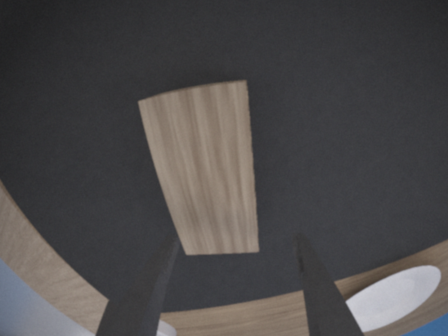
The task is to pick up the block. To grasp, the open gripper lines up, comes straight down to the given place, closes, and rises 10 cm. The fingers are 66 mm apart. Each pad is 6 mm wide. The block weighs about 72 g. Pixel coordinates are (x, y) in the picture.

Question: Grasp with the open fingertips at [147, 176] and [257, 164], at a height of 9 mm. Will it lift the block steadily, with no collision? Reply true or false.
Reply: true
